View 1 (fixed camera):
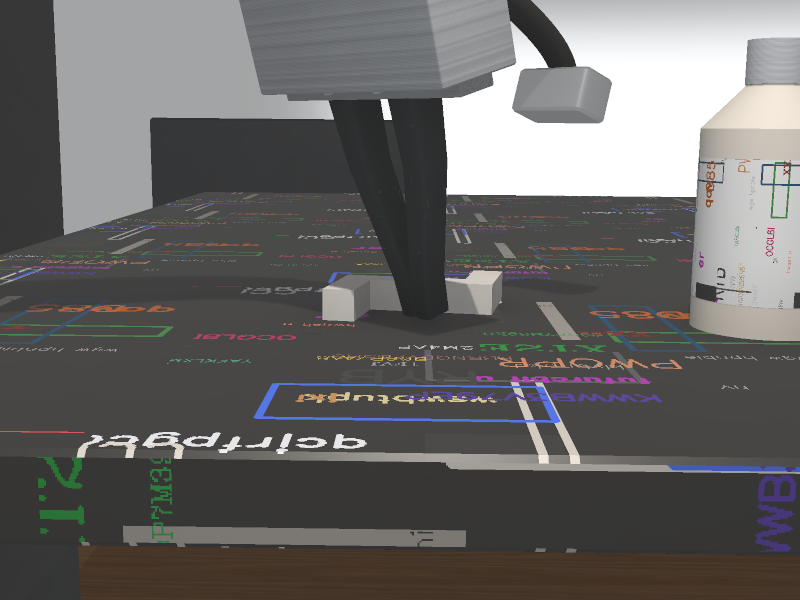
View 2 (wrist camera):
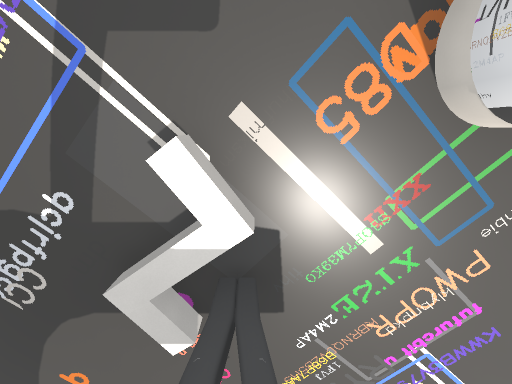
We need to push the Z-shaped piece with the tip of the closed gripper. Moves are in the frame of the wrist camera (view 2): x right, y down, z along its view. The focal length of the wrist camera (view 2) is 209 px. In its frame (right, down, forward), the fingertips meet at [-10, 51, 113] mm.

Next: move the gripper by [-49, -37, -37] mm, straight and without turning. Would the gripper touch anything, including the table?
Yes.
